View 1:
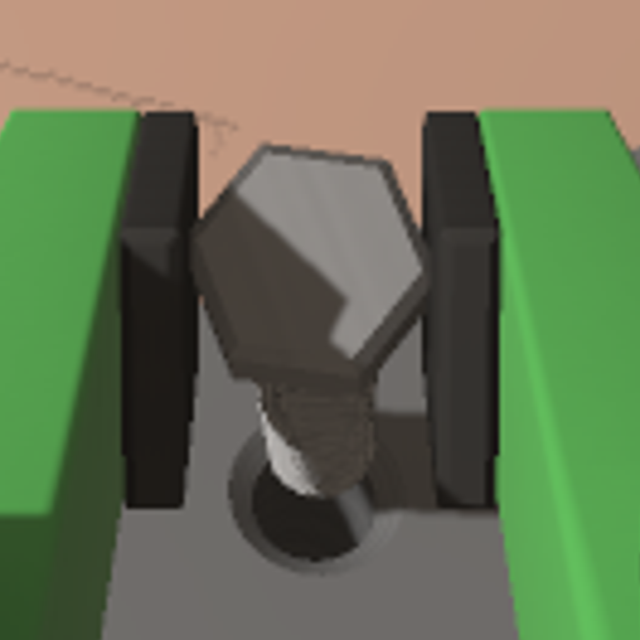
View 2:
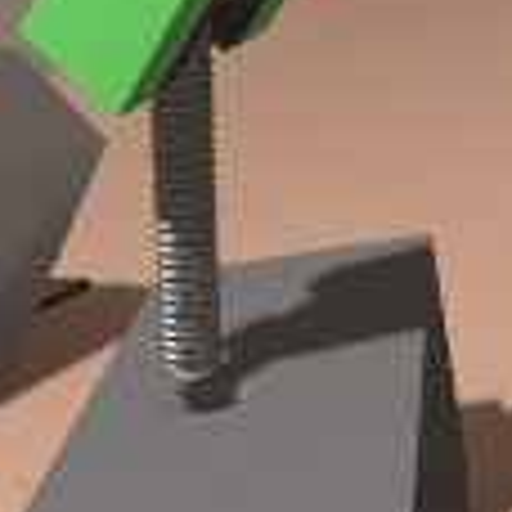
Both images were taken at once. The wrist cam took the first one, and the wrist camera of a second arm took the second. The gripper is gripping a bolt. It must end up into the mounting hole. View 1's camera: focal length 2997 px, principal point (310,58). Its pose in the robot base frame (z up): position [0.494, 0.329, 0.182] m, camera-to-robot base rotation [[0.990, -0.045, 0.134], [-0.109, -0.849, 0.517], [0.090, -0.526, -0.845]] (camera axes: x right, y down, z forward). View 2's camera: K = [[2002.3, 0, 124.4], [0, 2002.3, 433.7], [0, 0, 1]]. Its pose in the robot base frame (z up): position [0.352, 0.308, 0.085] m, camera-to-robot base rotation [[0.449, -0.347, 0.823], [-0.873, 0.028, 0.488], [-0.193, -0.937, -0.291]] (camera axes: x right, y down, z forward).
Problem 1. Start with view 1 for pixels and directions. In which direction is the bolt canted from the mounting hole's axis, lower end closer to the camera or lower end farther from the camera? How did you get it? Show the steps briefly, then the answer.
If it were straight, the bolt would be seen about 25° from end-on
It's seen about 11° from end-on
Its top leans 25 - 11 = 14° closer to the camera, so its lower end points farther from the camera
Answer: farther
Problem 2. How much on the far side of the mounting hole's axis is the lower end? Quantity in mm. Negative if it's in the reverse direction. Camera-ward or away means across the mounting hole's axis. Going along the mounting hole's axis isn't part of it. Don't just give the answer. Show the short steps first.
View 1: lower end at (321,445), mounting hole at (316,492)
View 2: lower end at (191,368), mounting hole at (209,396)
Let g be the gap along the axis, d the offset away from view 1's camera, and s the offset to the right in view 1
s ≈ -0.3 mm
In view 1 it looks 2.5 mm out along the axis: 0.41 g + 0.91 d = 2.5
In view 2 it looks 3.0 mm out along the axis: 0.96 g + 0.2 d + 0.2 s = 3.0
Solving: g = 2.9 mm, d = 1.4 mm
Answer: 1.4
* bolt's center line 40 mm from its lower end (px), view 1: (309,263)
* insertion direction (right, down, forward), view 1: [-0.09, 0.53, 0.85]
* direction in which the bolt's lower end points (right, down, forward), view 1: [0.02, 0.31, 0.95]
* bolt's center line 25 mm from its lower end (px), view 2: (182,122)
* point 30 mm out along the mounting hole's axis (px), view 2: (150,88)
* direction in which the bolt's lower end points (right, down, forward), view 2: [0.05, 0.87, 0.50]
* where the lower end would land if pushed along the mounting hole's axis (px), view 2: (196,396)
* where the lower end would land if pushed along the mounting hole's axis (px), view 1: (316,467)
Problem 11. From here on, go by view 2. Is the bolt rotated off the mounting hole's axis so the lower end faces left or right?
left
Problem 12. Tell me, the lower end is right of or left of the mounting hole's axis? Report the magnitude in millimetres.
left, 1.2 mm
